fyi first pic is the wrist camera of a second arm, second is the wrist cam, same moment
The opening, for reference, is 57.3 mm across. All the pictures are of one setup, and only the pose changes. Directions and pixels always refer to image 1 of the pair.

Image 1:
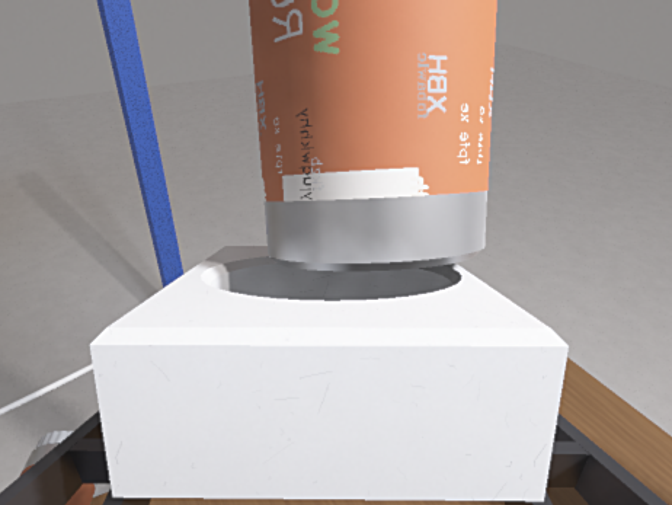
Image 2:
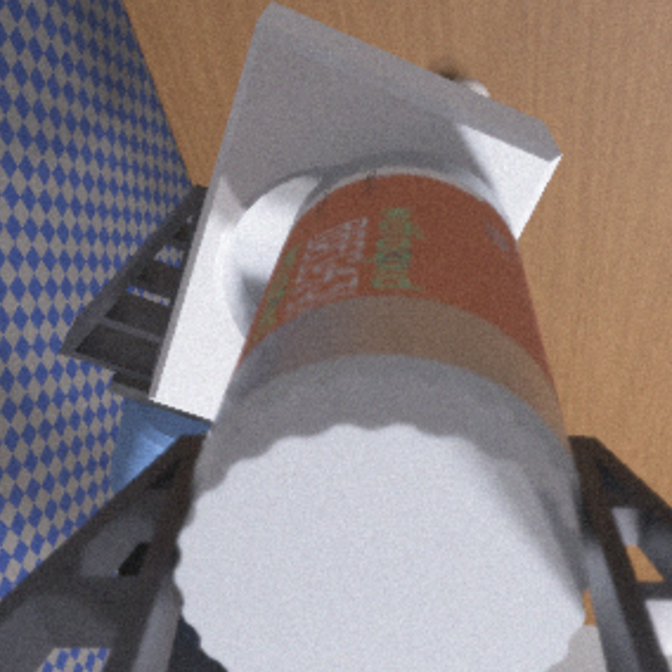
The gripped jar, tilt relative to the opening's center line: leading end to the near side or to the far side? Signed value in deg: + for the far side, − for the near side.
-1.1

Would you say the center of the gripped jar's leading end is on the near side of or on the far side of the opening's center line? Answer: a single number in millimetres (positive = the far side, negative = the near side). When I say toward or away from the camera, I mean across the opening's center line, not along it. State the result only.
+13

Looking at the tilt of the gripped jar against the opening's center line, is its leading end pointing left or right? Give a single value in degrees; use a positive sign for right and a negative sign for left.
+2.7

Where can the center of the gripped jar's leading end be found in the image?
(373, 255)

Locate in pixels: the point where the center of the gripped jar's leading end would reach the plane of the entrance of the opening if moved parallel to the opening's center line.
(373, 263)

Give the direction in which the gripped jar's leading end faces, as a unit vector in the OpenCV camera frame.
[0.05, 0.95, 0.30]

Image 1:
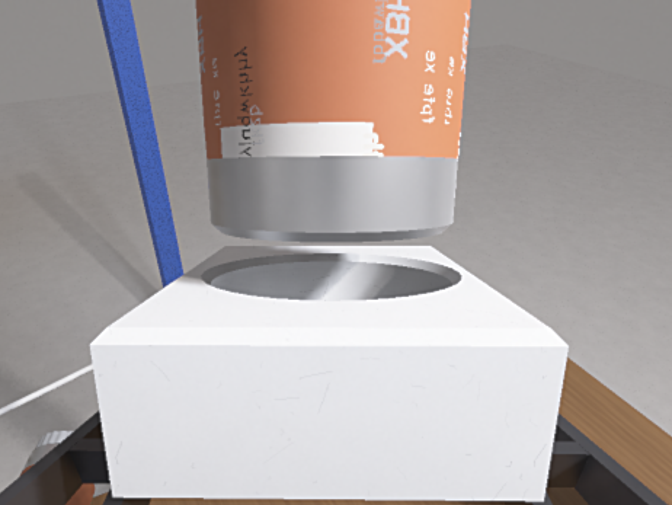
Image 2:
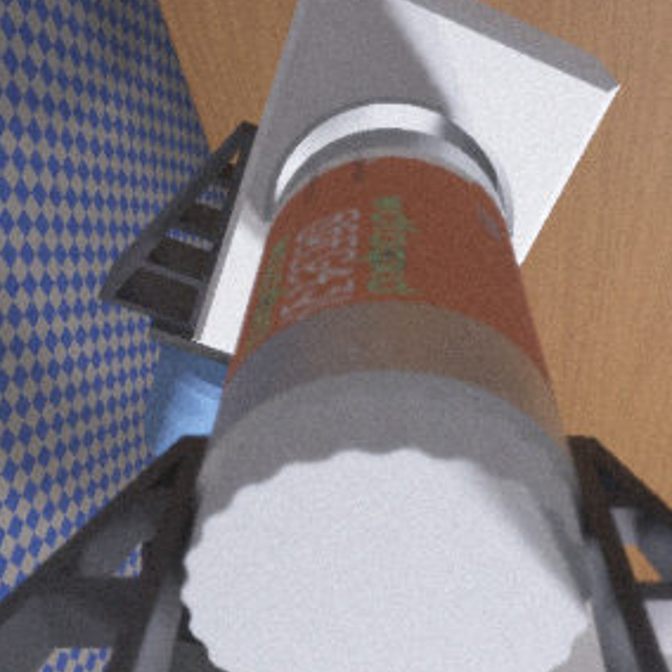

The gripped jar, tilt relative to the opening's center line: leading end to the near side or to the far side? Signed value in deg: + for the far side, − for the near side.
0.0

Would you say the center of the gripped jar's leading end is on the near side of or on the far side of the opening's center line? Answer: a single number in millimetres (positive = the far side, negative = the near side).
0

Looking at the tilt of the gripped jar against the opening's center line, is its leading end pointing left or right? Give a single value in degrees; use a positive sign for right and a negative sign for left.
0.0

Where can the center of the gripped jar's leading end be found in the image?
(331, 228)

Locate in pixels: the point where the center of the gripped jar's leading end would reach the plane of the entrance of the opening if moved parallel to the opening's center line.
(330, 271)

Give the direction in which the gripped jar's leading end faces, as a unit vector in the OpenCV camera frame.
[0.00, 0.95, 0.32]

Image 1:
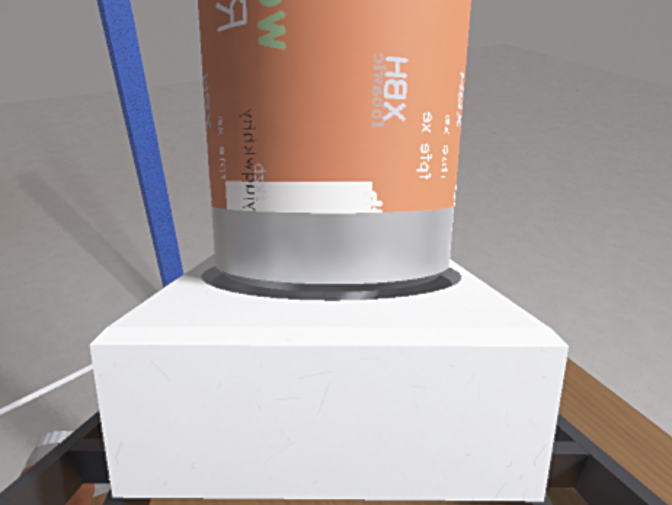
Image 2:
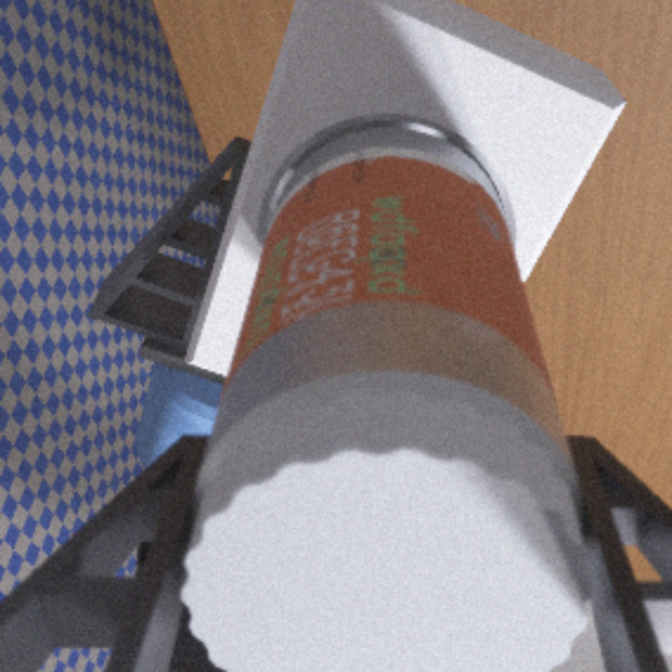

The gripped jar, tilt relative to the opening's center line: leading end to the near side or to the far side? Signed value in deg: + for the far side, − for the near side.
+0.1

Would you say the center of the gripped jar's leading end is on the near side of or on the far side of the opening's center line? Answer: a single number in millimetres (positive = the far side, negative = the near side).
+1

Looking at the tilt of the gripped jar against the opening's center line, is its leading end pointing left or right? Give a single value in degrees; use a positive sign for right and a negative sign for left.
-0.1

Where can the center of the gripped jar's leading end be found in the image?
(331, 269)

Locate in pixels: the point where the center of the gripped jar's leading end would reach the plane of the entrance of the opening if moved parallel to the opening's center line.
(331, 270)

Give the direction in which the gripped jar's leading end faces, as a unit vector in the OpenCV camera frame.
[0.00, 0.95, 0.32]

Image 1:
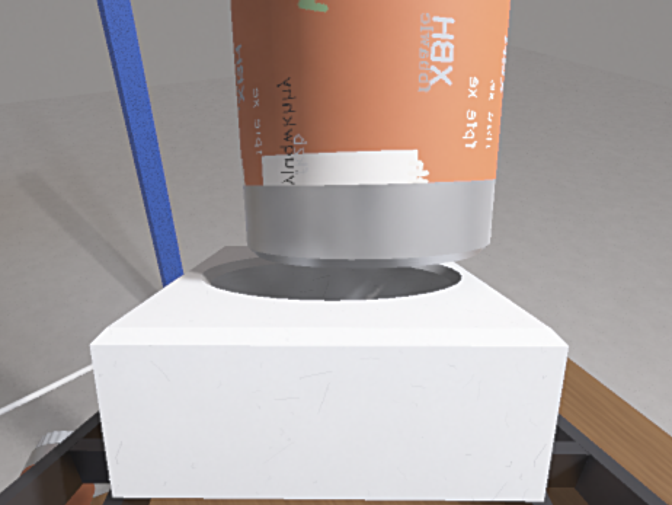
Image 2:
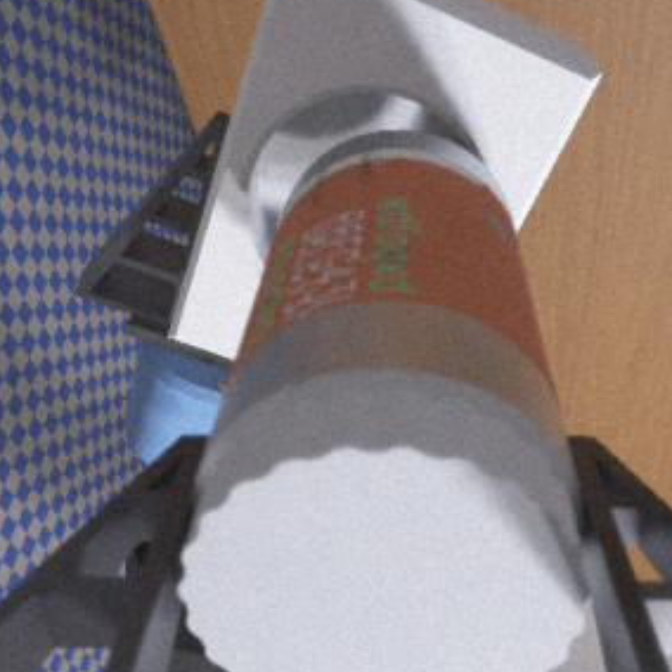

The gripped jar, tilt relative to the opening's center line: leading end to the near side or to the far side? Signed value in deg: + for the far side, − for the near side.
+0.2

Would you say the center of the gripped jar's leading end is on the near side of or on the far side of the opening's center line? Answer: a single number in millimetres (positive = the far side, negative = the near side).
-1

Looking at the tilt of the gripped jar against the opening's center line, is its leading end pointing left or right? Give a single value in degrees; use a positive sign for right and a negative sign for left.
+1.3

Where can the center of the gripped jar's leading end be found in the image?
(366, 249)

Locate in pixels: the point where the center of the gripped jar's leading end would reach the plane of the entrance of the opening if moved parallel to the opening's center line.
(365, 272)

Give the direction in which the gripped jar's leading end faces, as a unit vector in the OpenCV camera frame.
[0.03, 0.95, 0.32]
